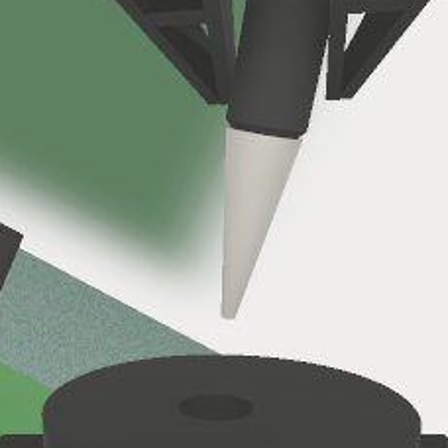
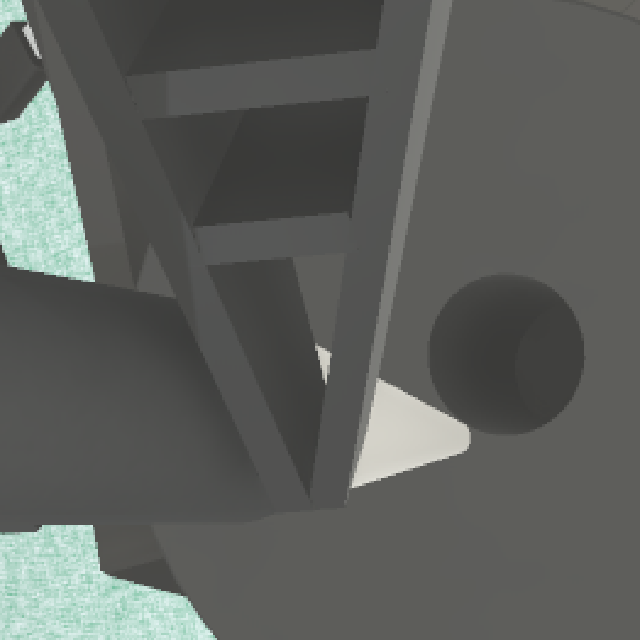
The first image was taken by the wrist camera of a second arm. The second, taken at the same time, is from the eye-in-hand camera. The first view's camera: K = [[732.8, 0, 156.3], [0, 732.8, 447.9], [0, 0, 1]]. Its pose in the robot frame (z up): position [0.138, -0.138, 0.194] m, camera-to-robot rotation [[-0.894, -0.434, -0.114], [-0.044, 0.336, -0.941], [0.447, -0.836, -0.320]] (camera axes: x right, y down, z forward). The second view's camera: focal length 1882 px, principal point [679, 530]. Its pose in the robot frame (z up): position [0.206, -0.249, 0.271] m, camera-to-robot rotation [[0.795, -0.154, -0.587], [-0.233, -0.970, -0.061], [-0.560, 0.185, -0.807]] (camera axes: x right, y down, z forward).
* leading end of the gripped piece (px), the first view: [227, 317]
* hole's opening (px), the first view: [216, 406]
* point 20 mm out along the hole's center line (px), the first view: [220, 268]
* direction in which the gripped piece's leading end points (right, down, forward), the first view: [-0.15, 0.88, 0.45]
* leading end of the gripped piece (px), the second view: [456, 437]
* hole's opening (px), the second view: [505, 354]
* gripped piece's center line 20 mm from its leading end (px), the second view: [297, 423]
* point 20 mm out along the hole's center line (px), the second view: [422, 339]
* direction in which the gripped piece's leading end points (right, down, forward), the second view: [0.32, -0.01, 0.95]
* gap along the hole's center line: 12 mm
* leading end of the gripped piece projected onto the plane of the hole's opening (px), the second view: [503, 437]
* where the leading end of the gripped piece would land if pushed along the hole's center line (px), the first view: [225, 394]
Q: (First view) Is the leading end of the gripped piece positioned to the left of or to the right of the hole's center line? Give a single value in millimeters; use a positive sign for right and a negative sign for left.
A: 1
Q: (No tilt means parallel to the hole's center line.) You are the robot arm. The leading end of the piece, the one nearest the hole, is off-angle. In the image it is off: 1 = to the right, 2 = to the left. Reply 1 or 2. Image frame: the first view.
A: 2
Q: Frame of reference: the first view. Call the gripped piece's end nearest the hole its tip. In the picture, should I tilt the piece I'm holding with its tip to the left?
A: No
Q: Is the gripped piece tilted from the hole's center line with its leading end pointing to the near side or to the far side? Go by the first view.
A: far side
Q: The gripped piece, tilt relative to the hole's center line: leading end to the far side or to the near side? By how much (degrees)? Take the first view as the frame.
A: 4° to the far side
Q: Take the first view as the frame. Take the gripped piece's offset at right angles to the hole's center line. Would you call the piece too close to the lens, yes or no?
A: No
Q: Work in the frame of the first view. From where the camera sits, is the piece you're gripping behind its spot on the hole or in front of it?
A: Behind
